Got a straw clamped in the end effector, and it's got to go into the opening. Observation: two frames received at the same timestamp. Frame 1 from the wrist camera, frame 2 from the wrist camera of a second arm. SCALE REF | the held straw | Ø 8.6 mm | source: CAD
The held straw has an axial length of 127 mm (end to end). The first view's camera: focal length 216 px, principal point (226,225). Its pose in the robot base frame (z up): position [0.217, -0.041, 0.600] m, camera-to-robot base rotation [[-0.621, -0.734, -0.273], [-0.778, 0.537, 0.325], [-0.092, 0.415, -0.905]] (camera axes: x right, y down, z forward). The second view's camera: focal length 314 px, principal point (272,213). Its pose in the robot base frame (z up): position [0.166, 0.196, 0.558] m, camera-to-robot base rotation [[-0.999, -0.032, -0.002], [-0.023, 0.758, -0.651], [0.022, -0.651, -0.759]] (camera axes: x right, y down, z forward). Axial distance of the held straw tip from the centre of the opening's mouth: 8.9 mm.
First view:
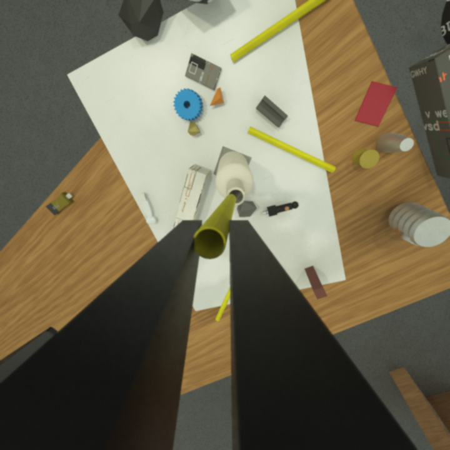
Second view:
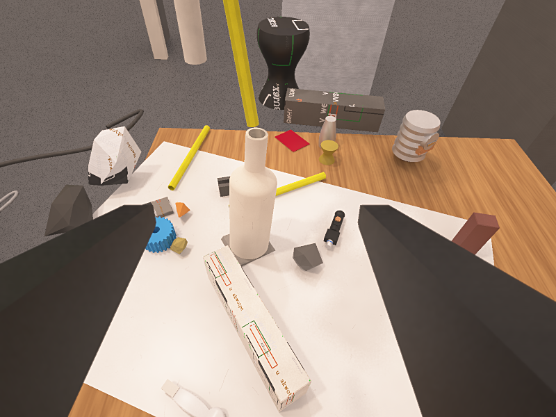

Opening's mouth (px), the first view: (235,196)
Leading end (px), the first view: (230,199)
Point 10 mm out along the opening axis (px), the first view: (236,200)
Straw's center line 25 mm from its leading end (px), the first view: (229,202)
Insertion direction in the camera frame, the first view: [0.01, -0.44, 0.90]
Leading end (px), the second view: (253,124)
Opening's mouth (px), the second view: (256,133)
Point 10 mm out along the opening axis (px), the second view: (257,121)
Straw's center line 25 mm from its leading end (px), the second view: (246,89)
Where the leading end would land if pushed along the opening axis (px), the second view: (252,135)
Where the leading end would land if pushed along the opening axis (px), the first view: (230,195)

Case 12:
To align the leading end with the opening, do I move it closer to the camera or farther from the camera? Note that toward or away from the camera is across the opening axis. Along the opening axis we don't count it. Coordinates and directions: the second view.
Farther

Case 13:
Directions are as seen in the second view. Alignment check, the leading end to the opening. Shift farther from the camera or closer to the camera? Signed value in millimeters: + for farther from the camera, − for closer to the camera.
2.8

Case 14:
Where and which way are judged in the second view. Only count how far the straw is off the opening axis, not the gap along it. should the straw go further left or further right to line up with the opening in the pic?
further right

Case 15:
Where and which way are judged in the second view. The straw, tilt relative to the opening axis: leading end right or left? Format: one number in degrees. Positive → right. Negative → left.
13.0

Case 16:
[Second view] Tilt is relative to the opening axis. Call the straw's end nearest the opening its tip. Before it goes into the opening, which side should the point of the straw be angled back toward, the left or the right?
It should be angled back toward the left.

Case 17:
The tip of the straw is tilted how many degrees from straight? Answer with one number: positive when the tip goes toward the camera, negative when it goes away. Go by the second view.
+6.9°

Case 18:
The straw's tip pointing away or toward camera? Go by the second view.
toward

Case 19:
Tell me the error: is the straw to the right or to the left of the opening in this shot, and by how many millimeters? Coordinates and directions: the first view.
To the left, 4.2 millimeters

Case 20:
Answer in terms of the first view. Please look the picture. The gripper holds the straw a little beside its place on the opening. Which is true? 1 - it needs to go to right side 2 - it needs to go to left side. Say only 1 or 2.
1
